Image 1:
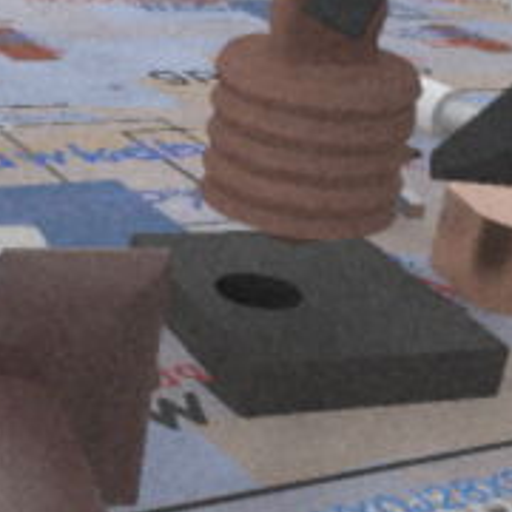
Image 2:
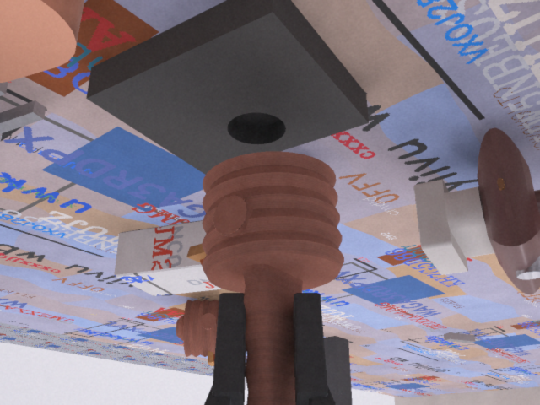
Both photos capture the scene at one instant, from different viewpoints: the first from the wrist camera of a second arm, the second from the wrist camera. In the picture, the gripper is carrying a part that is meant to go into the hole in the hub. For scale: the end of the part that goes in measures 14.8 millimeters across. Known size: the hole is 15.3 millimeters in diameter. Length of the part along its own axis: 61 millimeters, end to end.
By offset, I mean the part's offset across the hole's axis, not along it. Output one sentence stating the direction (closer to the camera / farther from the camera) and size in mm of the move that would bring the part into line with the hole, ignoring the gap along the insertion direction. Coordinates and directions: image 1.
Move it 3.3 mm farther from the camera.
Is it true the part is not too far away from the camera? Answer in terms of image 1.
Yes
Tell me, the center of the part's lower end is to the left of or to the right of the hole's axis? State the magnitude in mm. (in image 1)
Right, 3.7 mm
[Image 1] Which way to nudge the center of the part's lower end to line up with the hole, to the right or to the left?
Left
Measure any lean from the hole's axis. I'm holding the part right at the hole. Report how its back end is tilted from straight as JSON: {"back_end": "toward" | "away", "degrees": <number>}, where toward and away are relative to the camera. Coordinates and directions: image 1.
{"back_end": "toward", "degrees": 2.5}
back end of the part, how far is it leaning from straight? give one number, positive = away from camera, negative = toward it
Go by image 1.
-2.5°
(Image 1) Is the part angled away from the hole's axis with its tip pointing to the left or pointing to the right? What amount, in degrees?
Right, 0.5 degrees
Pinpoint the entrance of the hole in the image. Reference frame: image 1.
(258, 290)
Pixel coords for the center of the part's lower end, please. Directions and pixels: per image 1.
(291, 233)
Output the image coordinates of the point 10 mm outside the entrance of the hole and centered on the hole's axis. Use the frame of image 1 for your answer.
(268, 235)
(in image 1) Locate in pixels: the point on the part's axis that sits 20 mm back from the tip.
(311, 114)
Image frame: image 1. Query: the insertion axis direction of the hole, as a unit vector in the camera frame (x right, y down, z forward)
[-0.11, 0.89, 0.45]
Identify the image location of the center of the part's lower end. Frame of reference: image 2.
(268, 163)
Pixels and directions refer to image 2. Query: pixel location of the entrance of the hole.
(256, 129)
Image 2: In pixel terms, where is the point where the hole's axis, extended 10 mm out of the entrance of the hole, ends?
(256, 162)
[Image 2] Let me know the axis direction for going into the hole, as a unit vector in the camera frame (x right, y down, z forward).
[0.00, -0.90, 0.43]
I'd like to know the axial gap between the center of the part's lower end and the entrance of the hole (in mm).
12.3 mm
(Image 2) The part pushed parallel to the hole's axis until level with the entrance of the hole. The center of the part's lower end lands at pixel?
(268, 121)
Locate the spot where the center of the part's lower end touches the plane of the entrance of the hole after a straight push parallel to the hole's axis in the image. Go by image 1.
(279, 301)
